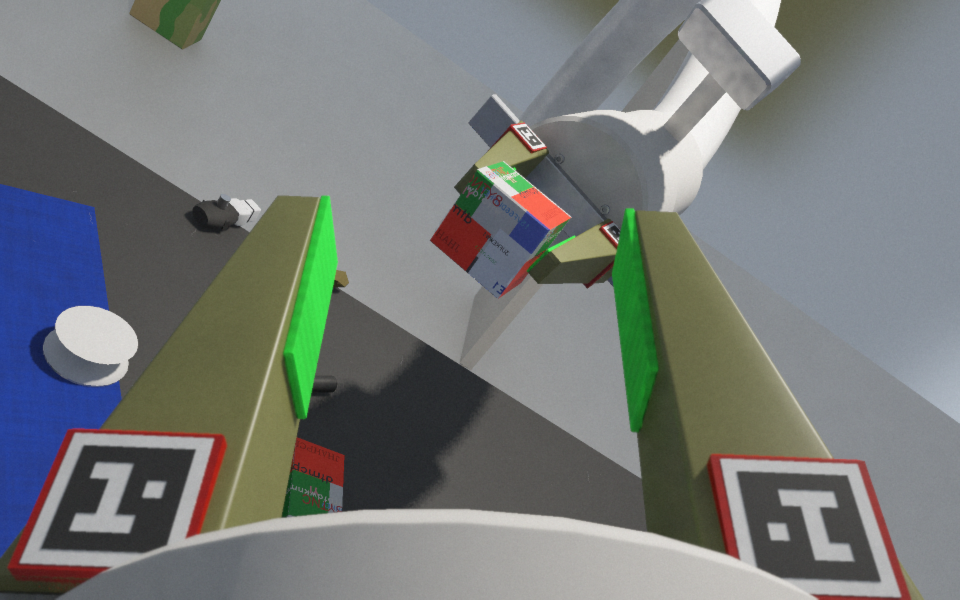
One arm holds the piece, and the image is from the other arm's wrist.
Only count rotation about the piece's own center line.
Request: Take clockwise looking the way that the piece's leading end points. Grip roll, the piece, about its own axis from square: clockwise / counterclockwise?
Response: Clockwise
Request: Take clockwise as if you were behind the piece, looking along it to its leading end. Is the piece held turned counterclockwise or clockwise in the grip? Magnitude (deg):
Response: Clockwise, 8 degrees
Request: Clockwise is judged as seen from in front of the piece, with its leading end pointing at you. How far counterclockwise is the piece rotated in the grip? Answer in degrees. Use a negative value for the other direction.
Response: 8
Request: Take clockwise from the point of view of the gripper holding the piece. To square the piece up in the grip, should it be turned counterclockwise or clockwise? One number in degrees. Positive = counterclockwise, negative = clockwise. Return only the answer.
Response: 8
